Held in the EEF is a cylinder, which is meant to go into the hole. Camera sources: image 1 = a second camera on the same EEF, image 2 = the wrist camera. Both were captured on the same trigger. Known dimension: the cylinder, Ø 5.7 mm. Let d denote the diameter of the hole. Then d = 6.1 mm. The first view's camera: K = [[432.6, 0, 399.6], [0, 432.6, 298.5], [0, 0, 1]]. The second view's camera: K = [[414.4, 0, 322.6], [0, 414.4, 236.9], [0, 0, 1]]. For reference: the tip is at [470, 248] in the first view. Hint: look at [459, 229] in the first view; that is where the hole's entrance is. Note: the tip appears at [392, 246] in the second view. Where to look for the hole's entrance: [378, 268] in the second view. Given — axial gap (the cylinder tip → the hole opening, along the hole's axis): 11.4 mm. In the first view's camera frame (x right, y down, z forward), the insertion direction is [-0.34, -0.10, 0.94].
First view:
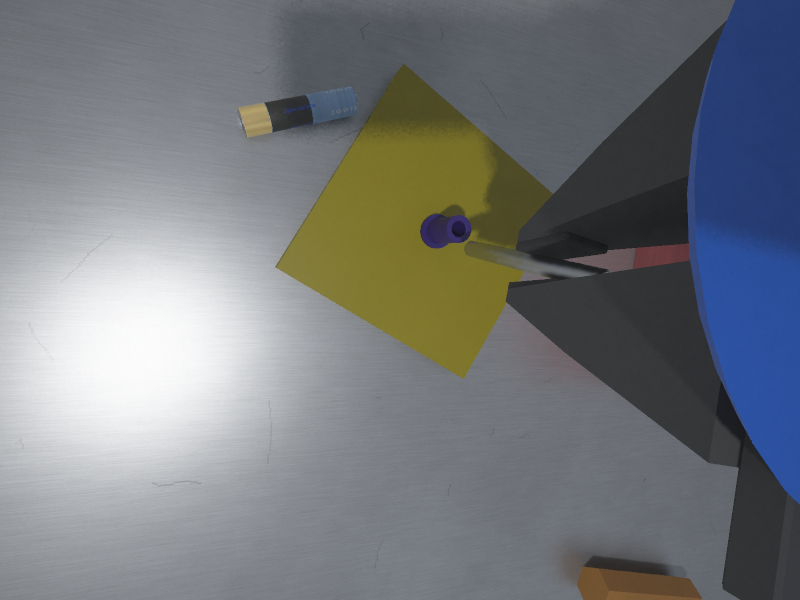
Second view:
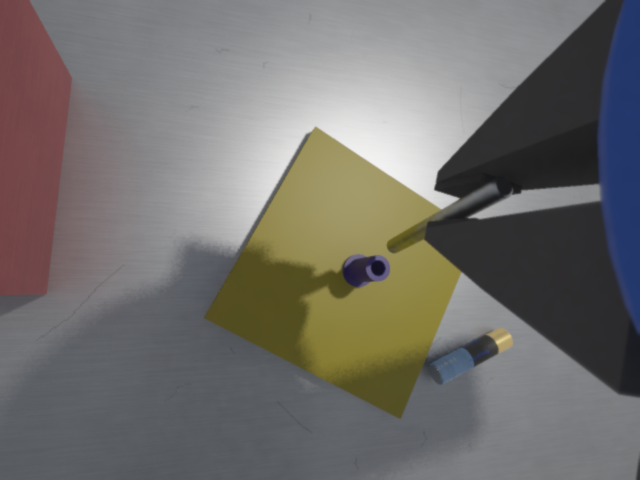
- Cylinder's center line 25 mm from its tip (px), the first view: [510, 258]
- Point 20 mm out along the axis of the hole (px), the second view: [402, 265]
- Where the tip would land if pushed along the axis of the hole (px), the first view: [455, 248]
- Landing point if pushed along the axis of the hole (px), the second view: [379, 249]
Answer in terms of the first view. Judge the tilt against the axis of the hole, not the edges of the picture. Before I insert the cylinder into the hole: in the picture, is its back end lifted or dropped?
Dropped
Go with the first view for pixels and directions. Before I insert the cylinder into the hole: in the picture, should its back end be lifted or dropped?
Lifted
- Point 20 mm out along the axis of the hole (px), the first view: [486, 226]
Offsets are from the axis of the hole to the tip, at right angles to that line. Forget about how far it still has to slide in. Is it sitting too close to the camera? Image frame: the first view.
Yes
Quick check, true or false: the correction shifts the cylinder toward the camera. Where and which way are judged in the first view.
False
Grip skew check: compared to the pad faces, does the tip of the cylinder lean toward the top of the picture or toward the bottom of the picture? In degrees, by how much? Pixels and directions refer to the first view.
Up, 13°
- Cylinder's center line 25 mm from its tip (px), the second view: [425, 228]
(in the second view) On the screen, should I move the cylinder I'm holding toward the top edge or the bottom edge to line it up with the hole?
bottom
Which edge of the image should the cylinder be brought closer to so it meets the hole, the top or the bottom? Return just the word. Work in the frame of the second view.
bottom
